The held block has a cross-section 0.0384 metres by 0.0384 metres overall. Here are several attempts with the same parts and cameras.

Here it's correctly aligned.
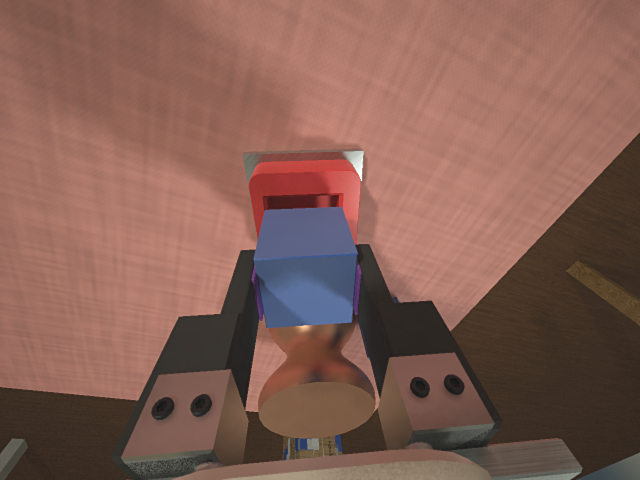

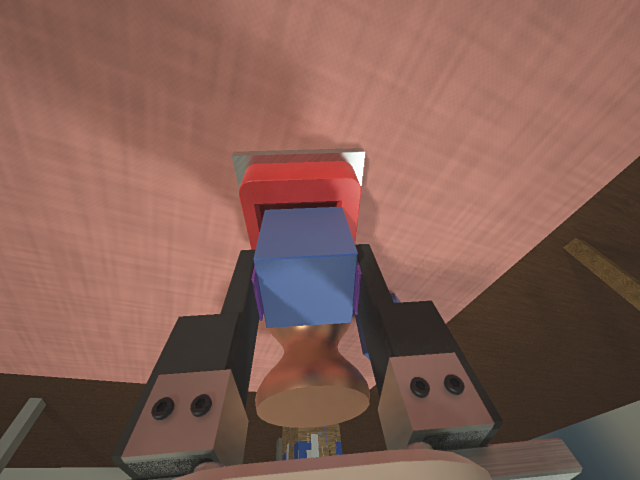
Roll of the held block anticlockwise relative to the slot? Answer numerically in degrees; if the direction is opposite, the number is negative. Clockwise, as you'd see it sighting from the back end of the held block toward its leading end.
0.0
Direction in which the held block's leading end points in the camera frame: [-0.07, -0.54, 0.84]

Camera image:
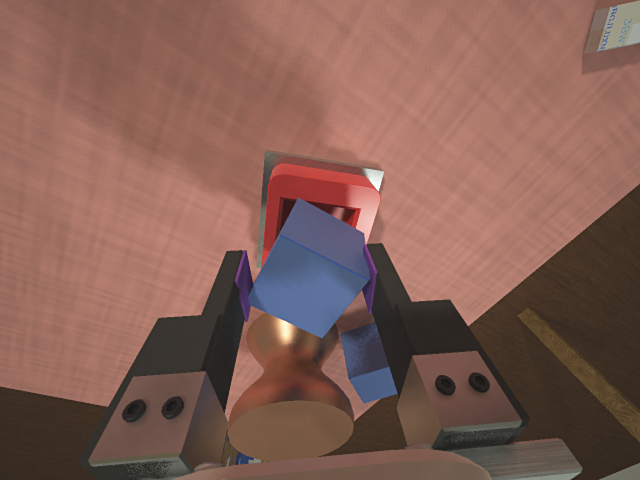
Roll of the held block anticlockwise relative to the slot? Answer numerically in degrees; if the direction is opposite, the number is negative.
-18.0
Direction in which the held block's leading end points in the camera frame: [0.09, -0.47, 0.88]

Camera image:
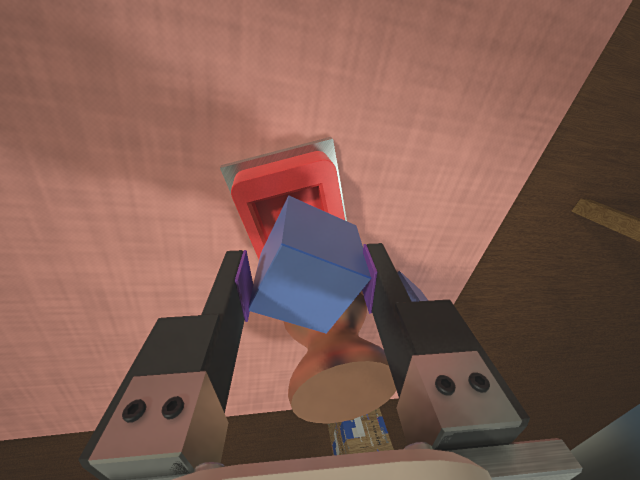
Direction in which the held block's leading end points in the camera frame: [-0.04, -0.56, 0.83]

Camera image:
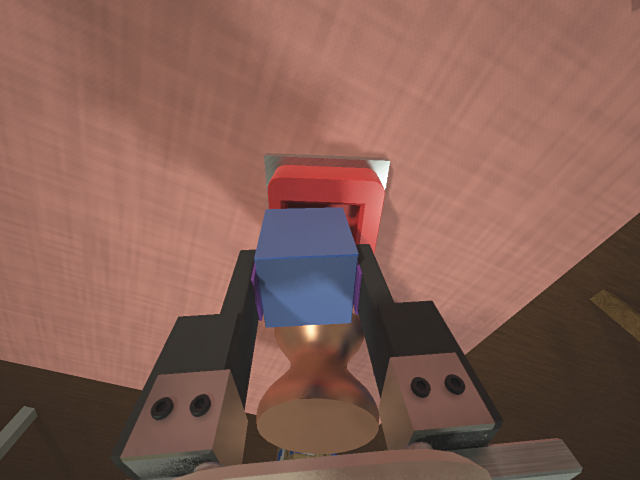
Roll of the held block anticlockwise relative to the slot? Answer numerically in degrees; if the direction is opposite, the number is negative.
1.7
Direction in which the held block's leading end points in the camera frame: [-0.07, -0.54, 0.84]

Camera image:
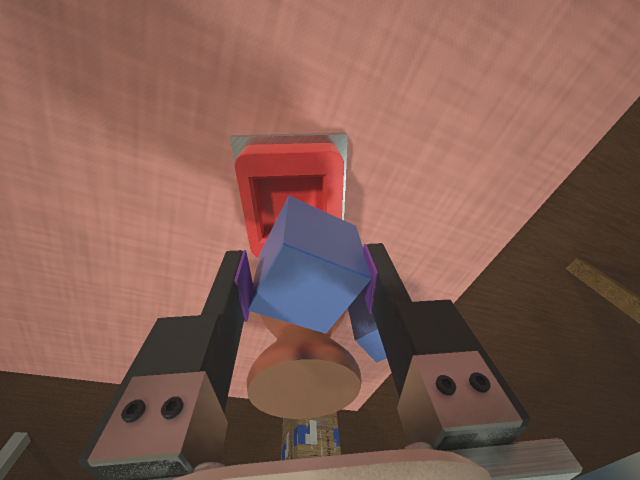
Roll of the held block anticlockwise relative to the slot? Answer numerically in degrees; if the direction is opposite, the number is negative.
-28.5
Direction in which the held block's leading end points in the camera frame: [-0.05, -0.56, 0.83]

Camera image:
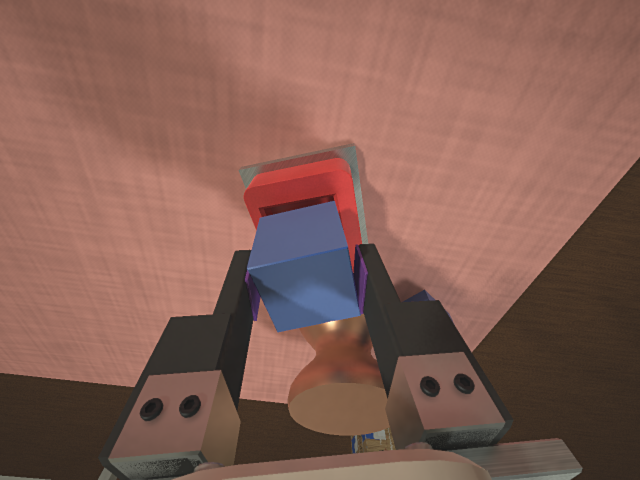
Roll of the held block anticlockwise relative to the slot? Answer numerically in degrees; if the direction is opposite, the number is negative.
-0.1
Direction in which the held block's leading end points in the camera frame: [-0.07, -0.54, 0.84]

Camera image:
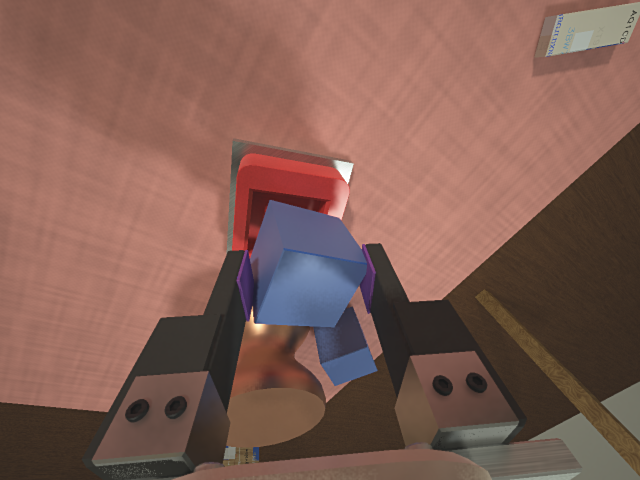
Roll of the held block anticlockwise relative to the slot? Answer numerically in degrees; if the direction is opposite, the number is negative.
-9.9
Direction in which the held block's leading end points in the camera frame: [-0.27, -0.54, 0.79]
